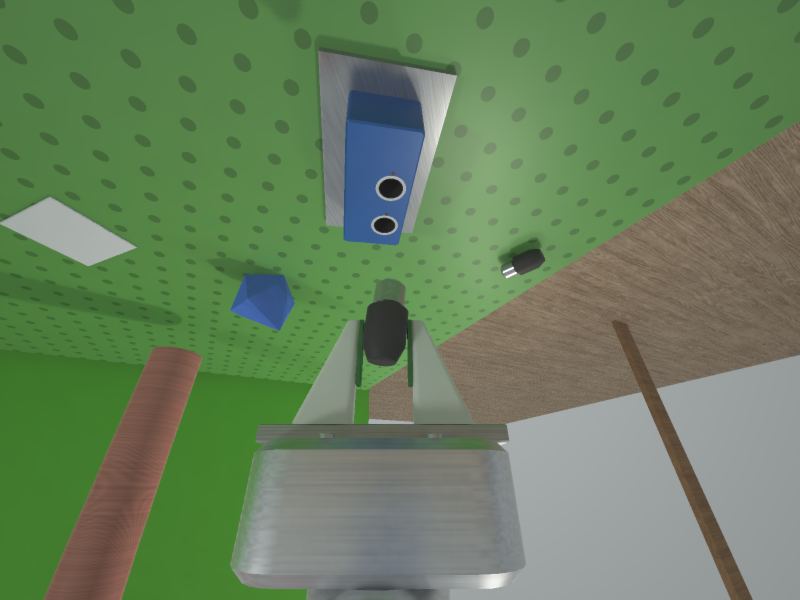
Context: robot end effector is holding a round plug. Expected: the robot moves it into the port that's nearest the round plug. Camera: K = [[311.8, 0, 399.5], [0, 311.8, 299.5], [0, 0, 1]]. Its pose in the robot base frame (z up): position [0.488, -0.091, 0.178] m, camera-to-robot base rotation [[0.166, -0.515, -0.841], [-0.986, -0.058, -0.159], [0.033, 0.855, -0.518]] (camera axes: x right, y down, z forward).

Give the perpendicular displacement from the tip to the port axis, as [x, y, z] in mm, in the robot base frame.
[-1.2, -1.2, 0.0]
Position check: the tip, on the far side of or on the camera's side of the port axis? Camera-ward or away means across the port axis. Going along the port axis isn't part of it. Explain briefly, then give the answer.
Tip at [391, 284], port at [390, 188]
Gap along the axis ≈ 66.7 mm
Pushed straight in, it lands at [389, 186]
Its miss has a component of 2.0 px towards the camera
Scale that way ≈ 1.45 px/mm
Offset = 2.0 / 1.45 = 1.4 mm
Answer: Camera's side
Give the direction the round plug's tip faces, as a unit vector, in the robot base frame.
[0.04, -0.12, -0.99]
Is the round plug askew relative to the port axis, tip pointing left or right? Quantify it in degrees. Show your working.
Tip at [391, 284]
30 mm back along its center line: [383, 345]
If it were straight, that would be at [392, 345]
The difference has a component of 8.9 px left
At about 2.45 px/mm, that's 8.9 / 2.45 = 3.6 mm
Its back end leans asin(3.6 / 30) = 7° that way, so its tip points right
Answer: 7° right
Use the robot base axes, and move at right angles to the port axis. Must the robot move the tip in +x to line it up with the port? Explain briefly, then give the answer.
Move right ≈ 1.0 mm, along [0.16, -0.99, 0.00]
Move away from the camera ≈ 1.4 mm, along [-0.99, -0.16, 0.00]
x: 1.0 × 0.16 + 1.4 × -0.99 = -1.2 mm
Answer: No
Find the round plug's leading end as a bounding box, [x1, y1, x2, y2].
[380, 278, 401, 289]
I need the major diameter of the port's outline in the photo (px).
24
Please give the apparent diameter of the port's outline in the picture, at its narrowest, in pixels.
20
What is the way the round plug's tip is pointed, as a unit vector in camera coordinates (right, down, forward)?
[0.09, -0.86, 0.49]
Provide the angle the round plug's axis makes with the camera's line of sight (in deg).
58
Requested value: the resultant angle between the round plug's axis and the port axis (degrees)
7
